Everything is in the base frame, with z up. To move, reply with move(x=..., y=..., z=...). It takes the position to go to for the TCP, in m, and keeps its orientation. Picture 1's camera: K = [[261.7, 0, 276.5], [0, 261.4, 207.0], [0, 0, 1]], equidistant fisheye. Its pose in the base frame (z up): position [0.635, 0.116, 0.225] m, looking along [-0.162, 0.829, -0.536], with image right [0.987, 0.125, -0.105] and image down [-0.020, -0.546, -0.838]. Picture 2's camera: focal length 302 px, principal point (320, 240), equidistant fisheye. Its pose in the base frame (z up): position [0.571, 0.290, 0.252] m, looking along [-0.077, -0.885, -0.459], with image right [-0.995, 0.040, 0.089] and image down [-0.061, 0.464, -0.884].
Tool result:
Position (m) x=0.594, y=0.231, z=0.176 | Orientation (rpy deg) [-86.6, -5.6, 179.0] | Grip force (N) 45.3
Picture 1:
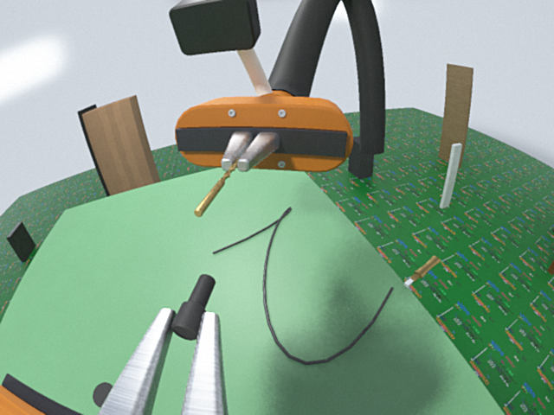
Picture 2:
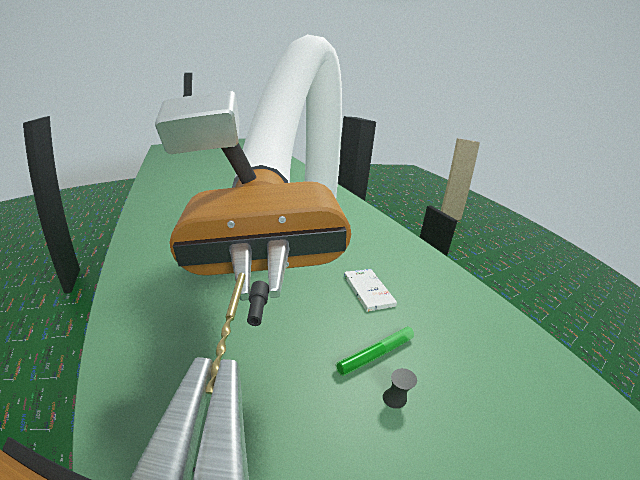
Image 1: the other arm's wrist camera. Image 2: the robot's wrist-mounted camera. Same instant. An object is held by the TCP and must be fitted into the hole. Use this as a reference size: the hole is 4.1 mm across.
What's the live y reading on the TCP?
0.231 m
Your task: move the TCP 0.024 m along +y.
move(x=0.594, y=0.255, z=0.176)
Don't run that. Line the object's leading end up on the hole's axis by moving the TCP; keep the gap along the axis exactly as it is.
move(x=0.590, y=0.229, z=0.145)
